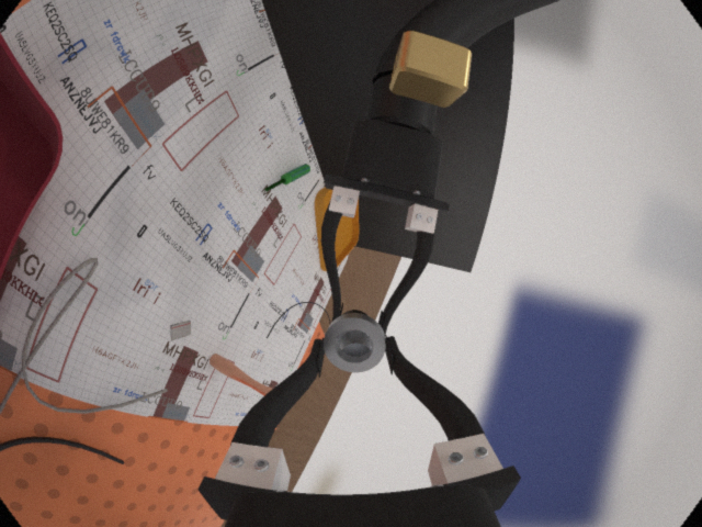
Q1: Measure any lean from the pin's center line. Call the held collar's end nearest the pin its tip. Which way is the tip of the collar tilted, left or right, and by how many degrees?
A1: Right, 7 degrees

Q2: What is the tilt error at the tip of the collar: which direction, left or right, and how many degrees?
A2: Right, 7°

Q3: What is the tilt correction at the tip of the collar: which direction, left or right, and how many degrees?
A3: Left, 7°

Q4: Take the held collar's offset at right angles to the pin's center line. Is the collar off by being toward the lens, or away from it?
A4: Toward the lens, 13.7 mm.
